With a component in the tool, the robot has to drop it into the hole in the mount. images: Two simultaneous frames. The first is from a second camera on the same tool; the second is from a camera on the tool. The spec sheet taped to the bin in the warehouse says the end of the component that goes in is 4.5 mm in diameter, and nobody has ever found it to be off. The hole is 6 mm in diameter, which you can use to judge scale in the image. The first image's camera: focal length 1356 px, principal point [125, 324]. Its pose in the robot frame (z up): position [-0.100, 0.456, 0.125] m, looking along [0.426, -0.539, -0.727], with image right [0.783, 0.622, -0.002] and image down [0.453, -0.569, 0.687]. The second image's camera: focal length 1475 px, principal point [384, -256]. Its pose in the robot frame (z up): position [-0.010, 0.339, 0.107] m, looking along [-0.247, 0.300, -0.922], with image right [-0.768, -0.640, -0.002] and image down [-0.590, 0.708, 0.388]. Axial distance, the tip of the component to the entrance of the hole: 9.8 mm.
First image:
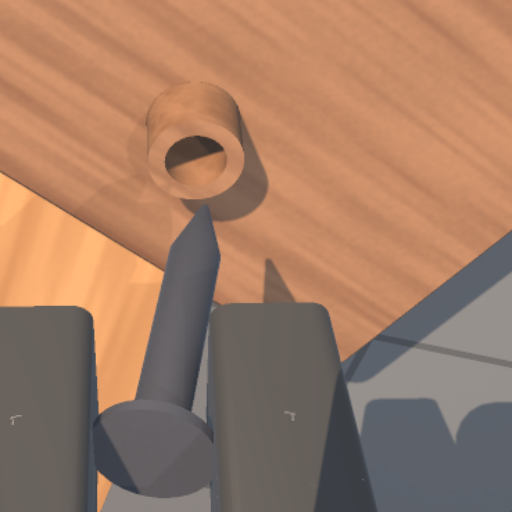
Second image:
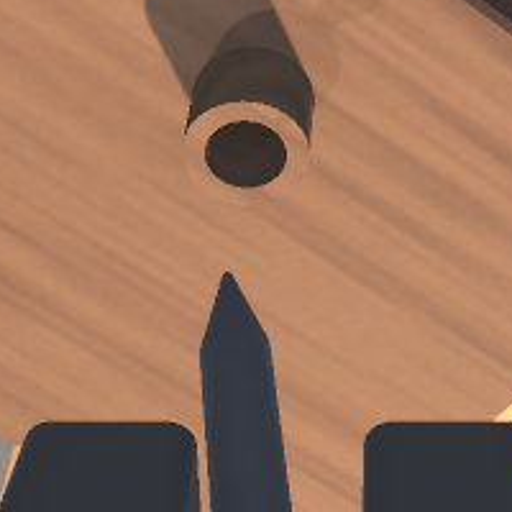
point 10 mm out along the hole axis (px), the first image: [199, 227]

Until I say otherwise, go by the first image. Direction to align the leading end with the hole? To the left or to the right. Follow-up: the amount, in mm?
left, 0.6 mm
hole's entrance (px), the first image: [195, 161]
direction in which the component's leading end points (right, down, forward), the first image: [0.17, -0.68, 0.71]
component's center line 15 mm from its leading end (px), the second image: [246, 460]
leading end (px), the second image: [227, 275]
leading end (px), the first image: [205, 207]
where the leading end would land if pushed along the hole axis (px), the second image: [240, 178]
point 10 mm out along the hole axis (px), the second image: [232, 252]
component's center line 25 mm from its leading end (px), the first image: [162, 409]
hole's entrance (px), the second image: [245, 154]
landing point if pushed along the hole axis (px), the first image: [200, 142]

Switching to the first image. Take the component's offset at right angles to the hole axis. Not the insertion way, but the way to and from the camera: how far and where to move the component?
2.1 mm farther from the camera

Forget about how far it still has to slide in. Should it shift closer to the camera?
No
